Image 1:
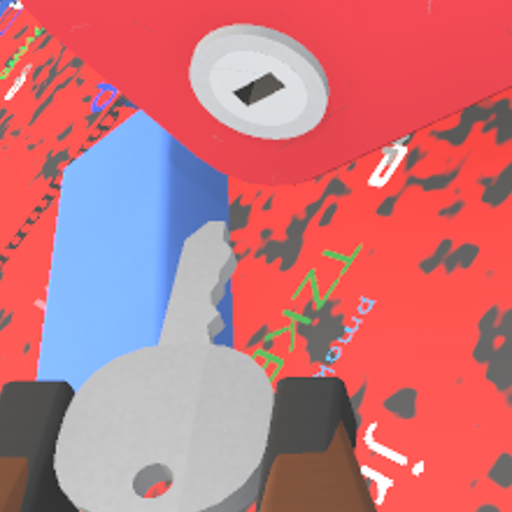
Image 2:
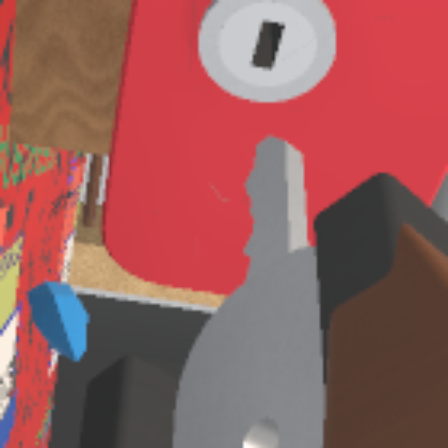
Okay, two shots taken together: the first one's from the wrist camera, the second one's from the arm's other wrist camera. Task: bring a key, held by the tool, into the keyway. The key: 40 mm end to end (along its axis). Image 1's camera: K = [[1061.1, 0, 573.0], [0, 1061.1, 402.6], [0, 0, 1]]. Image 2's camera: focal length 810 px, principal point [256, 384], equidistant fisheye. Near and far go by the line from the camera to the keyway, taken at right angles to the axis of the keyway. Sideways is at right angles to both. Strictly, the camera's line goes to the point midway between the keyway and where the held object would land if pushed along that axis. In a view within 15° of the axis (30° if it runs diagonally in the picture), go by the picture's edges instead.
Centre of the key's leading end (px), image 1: [219, 228]
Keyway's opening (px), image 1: [259, 89]
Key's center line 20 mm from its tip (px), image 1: [188, 362]
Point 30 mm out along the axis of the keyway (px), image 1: [213, 267]
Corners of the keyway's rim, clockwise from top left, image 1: [232, 92], [270, 71], [286, 86], [247, 106]
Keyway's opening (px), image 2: [267, 45]
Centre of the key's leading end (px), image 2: [270, 146]
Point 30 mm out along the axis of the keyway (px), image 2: [270, 189]
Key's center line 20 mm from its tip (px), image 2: [273, 291]
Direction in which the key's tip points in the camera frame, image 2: [0.00, -0.82, 0.57]
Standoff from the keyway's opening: 24 mm
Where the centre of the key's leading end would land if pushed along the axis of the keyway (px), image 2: [268, 40]
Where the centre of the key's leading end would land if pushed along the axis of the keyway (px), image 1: [255, 91]
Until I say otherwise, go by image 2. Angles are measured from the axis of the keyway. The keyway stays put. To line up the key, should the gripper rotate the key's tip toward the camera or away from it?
Rotate the tip 3.1° away from the camera.
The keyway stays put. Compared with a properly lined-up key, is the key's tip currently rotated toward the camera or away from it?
The tip is rotated 3.1° toward the camera.
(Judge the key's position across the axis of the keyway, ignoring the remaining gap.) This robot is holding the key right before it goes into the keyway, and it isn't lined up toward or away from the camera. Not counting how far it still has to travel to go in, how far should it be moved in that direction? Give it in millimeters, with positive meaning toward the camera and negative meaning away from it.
-1 mm
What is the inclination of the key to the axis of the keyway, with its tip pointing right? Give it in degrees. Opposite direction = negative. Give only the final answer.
-0.1
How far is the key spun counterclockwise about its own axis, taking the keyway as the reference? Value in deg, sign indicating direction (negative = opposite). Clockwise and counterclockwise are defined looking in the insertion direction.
-30.6
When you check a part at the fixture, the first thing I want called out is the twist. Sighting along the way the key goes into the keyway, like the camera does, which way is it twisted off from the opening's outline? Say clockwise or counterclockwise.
clockwise
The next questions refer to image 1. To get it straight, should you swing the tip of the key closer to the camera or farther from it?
closer
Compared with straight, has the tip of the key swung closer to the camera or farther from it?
farther
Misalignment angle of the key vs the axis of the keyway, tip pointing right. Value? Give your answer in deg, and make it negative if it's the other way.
-1.0
